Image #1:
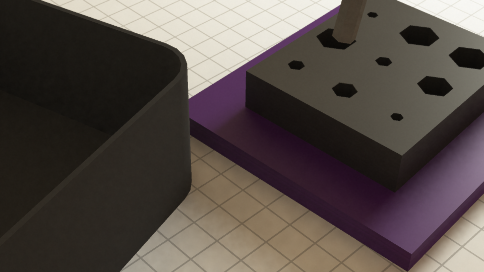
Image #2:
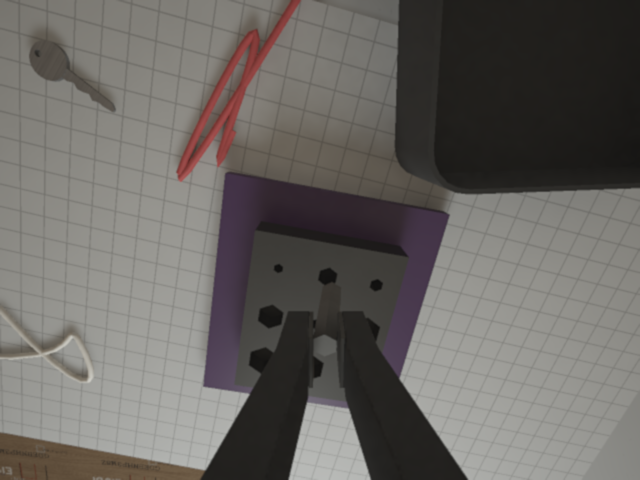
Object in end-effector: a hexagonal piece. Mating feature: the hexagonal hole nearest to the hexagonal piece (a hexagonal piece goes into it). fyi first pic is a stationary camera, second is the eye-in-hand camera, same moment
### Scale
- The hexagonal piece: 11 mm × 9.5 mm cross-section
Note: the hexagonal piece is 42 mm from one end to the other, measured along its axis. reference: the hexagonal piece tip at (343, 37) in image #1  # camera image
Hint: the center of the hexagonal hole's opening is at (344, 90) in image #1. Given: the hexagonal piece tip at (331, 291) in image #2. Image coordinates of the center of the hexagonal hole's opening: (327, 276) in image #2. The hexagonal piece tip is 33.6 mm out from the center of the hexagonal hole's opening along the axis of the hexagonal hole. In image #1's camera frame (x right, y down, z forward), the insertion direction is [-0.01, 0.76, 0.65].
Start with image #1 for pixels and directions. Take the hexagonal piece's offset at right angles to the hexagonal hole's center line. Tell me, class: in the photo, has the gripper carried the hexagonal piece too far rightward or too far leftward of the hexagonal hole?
It has carried it too far leftward.

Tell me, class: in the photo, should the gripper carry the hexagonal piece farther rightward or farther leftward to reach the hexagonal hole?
It should carry it farther rightward.
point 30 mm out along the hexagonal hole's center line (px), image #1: (350, 38)

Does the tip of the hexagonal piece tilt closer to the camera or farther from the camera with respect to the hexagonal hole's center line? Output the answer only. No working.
closer

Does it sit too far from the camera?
No.
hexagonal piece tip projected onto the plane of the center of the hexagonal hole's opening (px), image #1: (337, 95)
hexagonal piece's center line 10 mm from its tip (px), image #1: (349, 18)

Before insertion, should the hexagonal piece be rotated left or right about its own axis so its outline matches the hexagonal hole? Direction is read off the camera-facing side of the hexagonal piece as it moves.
left

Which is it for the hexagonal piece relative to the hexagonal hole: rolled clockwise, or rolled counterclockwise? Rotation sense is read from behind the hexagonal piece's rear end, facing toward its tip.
counterclockwise
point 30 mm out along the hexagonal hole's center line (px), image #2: (329, 299)

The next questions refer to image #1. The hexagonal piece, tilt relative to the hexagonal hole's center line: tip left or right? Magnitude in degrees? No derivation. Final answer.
8° left
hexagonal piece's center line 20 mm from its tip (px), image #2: (328, 313)
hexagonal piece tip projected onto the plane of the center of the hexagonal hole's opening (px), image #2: (329, 267)

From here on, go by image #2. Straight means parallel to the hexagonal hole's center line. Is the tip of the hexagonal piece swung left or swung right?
It's swung right.

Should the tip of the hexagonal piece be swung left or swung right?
It should be swung left.

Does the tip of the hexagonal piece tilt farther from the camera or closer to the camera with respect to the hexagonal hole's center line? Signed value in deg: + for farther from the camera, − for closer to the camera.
-5

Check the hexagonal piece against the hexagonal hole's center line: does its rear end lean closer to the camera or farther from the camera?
farther
